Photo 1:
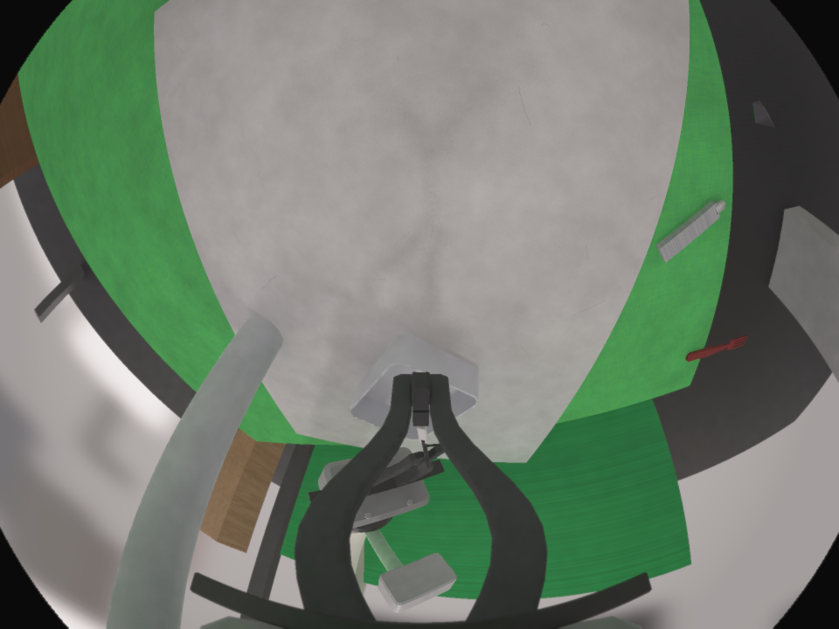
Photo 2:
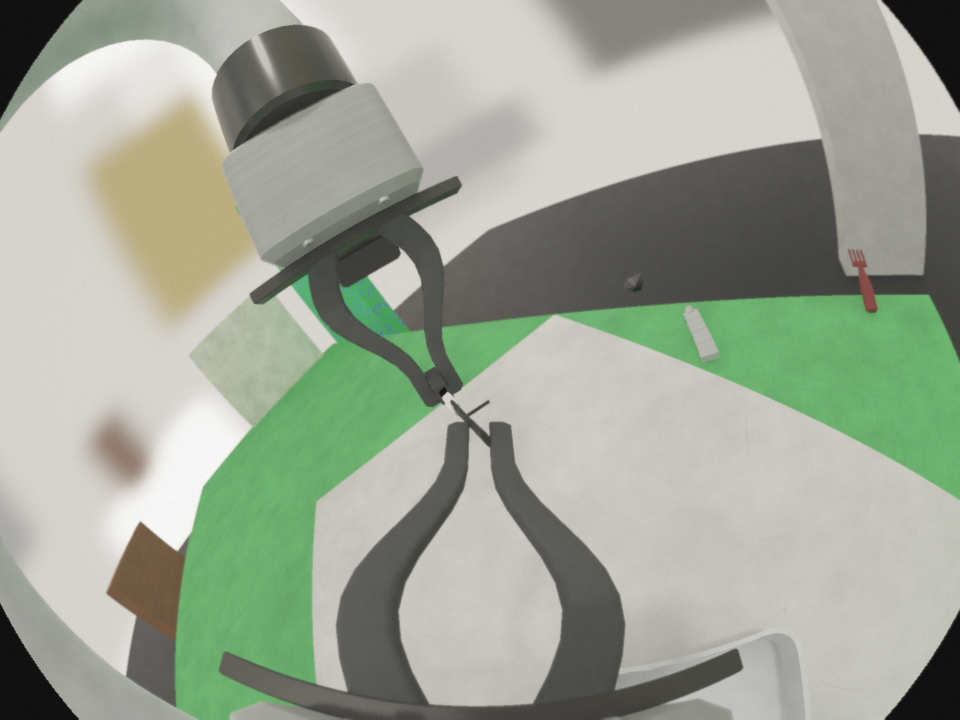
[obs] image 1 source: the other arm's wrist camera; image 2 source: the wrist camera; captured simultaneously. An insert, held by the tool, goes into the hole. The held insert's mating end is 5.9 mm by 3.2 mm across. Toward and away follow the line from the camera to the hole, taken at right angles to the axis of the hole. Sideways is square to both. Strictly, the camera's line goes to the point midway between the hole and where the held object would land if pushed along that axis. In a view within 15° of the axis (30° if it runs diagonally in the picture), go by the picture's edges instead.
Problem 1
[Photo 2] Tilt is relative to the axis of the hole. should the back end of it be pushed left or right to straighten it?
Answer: left
